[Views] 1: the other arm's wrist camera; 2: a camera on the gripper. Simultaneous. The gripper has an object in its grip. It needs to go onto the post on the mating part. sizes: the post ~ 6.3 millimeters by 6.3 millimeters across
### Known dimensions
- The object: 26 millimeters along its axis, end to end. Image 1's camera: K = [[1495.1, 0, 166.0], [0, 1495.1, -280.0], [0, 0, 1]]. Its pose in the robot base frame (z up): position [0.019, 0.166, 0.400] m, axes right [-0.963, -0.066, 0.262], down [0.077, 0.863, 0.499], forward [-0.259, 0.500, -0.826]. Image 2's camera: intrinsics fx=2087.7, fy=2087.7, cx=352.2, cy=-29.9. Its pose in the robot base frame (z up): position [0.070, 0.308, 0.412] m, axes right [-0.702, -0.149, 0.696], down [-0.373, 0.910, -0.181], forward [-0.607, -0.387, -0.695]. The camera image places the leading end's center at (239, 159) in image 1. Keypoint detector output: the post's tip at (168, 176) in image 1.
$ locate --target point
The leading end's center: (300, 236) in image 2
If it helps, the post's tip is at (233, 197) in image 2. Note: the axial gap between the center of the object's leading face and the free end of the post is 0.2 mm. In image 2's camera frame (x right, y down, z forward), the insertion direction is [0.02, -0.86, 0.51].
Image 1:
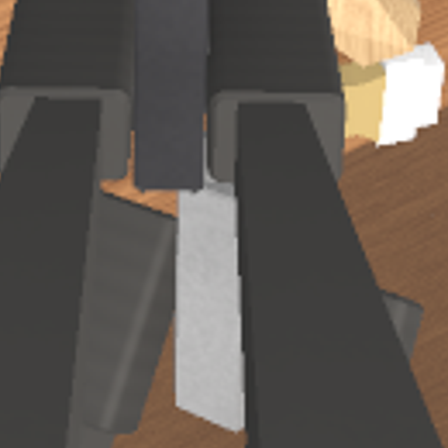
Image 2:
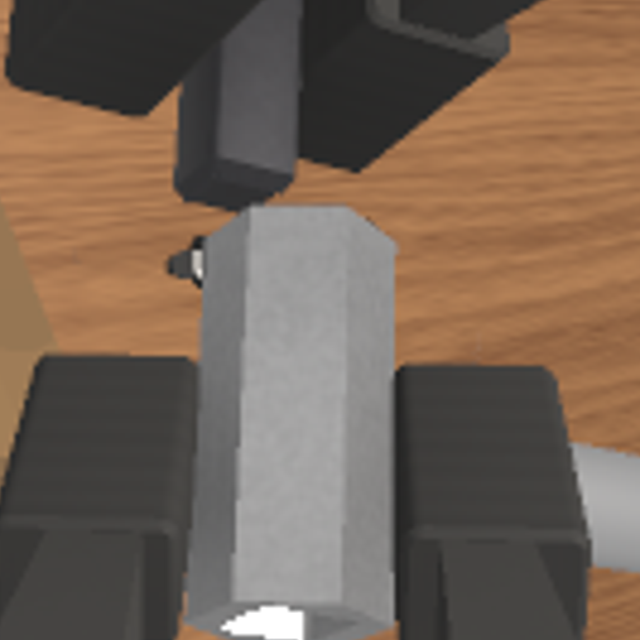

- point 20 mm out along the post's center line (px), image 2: (218, 498)
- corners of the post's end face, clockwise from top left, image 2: (180, 203), (215, 174), (287, 192), (251, 220)
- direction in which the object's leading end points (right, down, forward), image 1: [0.01, -0.94, -0.34]
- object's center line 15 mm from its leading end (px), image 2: (294, 451)
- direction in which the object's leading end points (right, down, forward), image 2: [0.02, -0.86, 0.51]

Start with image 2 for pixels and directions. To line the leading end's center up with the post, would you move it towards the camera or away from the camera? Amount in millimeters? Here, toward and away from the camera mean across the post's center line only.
5.6 mm towards

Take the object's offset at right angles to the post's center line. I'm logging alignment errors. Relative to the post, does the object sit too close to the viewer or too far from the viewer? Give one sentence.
It sits too far from the viewer.
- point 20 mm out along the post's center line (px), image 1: (165, 352)
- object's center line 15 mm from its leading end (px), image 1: (234, 290)
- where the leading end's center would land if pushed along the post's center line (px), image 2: (300, 234)
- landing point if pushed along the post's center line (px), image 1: (239, 157)

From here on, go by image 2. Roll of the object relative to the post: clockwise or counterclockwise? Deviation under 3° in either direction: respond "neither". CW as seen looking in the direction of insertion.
neither

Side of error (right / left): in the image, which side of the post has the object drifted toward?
Right

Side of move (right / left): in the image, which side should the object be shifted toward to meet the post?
Left
